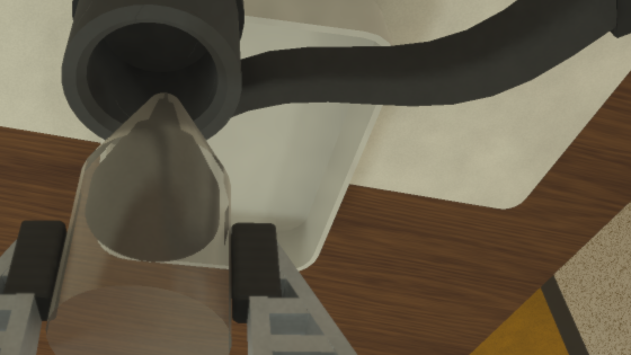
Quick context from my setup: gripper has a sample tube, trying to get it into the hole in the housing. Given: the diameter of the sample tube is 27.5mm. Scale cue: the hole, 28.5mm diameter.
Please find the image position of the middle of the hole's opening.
(151, 85)
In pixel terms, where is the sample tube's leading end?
(164, 106)
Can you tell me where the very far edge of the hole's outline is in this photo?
(147, 136)
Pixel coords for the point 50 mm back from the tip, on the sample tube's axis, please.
(142, 305)
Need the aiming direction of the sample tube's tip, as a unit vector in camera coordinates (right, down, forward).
[0.03, -0.71, 0.70]
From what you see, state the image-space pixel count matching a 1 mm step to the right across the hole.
4.7
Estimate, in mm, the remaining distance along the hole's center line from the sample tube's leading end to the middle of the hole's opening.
7.1 mm
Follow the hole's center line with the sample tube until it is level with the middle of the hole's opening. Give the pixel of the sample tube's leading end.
(166, 85)
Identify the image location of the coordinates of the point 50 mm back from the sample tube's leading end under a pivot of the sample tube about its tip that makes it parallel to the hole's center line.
(149, 306)
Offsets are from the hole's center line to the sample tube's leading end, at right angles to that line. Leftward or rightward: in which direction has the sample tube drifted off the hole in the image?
Rightward
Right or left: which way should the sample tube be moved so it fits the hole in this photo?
left
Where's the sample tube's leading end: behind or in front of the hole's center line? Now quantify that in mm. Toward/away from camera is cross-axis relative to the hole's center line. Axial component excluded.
In front, 0.4 mm
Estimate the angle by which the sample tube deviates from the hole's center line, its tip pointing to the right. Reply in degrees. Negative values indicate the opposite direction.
+1
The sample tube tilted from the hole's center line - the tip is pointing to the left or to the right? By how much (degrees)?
Right, 1 degree
